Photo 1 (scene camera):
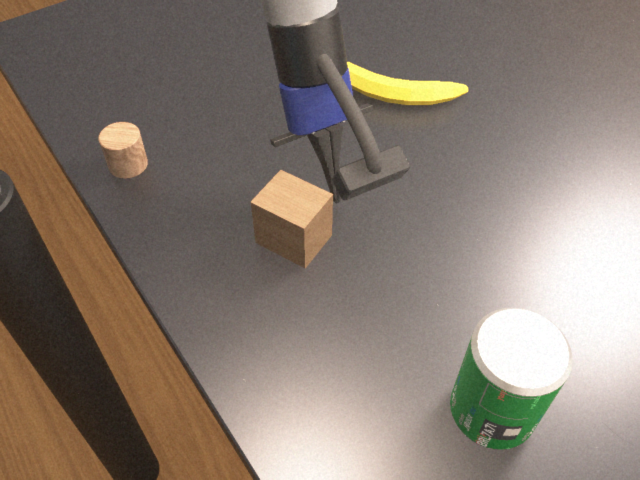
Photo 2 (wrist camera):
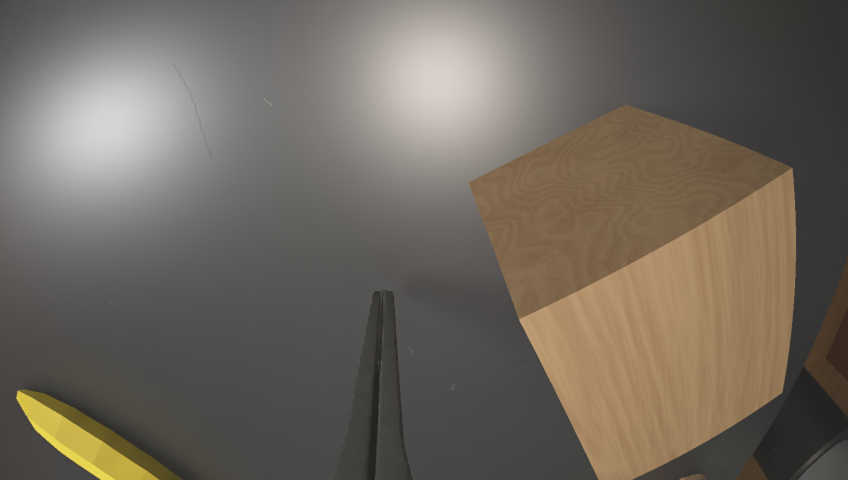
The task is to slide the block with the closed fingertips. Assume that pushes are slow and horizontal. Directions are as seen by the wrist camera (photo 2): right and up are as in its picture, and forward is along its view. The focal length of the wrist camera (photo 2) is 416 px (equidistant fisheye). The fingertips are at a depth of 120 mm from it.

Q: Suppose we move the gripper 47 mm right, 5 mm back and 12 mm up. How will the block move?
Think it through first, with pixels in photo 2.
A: The push goes from [384, 296] to [547, 255].
In photo 2, it goes mostly right.
The center of mass is at [629, 284]. Projected to the push's height, it's at [594, 241].
The push's line passes through the center of mass.
Pushing right, through the center of mass, slides it with almost no turn.
Answer: It slides along with almost no turn.

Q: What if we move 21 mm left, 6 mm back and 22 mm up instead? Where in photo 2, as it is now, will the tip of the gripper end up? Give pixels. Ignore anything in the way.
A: [307, 222]

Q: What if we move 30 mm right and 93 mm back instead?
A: [651, 443]

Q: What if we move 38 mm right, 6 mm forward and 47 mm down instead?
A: [503, 430]
